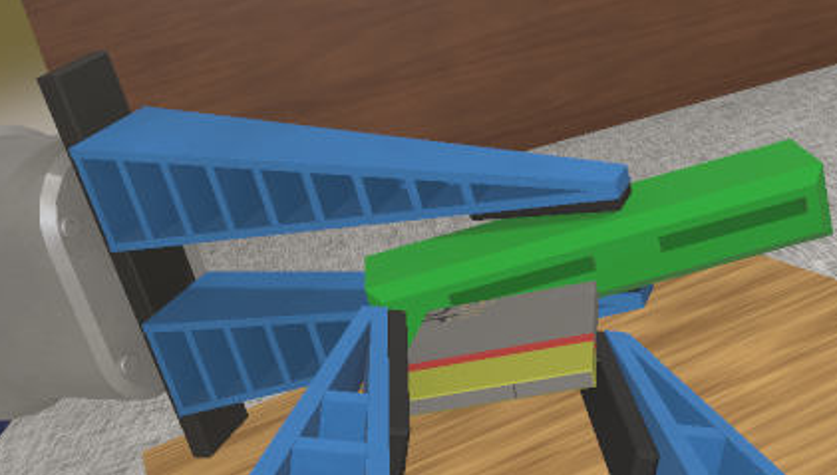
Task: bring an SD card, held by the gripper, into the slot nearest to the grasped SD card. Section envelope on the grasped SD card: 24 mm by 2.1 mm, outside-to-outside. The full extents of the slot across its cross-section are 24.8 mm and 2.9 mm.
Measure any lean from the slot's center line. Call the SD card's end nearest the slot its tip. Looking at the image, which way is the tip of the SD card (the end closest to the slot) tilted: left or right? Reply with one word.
right
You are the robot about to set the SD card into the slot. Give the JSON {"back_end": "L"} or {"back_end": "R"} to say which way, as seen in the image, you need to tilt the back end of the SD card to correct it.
{"back_end": "R"}
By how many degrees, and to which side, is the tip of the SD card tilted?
10° to the right
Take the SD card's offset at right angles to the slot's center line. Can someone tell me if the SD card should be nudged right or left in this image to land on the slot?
It should be nudged right.
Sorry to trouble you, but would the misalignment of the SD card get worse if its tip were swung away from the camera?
Yes
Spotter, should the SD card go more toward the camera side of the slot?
No
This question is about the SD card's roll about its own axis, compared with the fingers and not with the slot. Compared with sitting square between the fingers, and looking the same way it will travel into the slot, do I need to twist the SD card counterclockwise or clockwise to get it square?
clockwise
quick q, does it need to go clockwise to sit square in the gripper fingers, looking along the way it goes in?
yes
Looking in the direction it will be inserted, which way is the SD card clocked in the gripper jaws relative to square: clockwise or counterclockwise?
Counterclockwise
